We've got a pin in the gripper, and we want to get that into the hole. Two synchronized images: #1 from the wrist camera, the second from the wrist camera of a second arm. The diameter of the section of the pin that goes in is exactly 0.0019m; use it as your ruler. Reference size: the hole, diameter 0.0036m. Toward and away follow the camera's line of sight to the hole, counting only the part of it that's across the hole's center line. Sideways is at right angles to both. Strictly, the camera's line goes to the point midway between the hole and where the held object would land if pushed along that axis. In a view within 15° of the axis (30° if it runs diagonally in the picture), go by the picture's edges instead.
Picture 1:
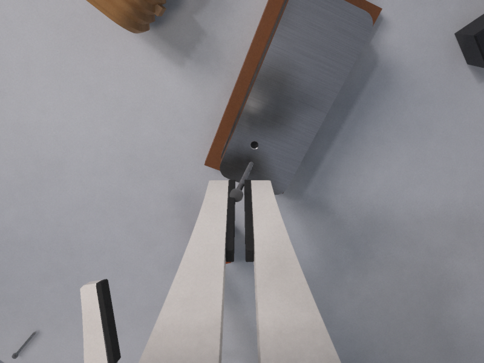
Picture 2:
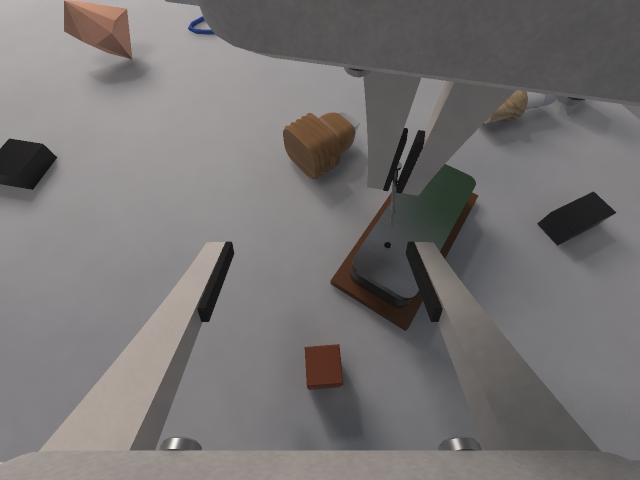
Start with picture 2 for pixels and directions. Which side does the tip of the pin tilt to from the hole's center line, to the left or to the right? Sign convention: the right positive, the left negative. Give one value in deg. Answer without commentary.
11
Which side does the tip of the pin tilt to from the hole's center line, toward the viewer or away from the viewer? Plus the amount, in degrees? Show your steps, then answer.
Tip at (391, 228)
30 mm back along its center line: (395, 180)
If it were straight, that would be at (407, 189)
The difference has a component of 5.9 px away from the viewer
At about 2.06 px/mm, that's 5.9 / 2.06 = 2.9 mm
Its tail end leans asin(2.9 / 30) = 6° that way, so its tip points toward the viewer
Final answer: 6 degrees toward
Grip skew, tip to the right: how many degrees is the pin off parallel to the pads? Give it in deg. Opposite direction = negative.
9
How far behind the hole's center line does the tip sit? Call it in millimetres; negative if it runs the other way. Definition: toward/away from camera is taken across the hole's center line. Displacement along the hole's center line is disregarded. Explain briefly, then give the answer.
Picture 2: tip at (391, 228), hole at (387, 244)
Picture 1: tip at (252, 162), hole at (254, 145)
Let g be the gap along the axis, d the offset away from picture 2's camera, and s the offset to the right in picture 2
s ≈ -1.4 mm
In picture 2 it looks 7.5 mm out along the axis: 0.49 g + 0.87 d + 0.01 s = 7.5
In picture 1 it looks 6.9 mm out along the axis: 0.36 g - 0.87 d + 0.33 s = 6.9
Solving: g = 17.5 mm, d = -1.2 mm
Final answer: -1.2
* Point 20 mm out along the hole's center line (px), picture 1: (256, 163)
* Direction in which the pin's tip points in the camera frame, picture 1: [0.16, -0.32, 0.93]
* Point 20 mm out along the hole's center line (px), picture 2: (396, 225)
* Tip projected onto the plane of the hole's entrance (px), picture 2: (384, 245)
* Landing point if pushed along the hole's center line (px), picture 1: (250, 146)
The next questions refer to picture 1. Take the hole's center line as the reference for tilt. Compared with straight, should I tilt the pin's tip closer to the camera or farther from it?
Closer to the camera.
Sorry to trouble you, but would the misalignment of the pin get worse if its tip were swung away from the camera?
Yes
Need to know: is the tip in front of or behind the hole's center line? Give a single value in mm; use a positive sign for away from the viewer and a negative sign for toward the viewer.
0.6
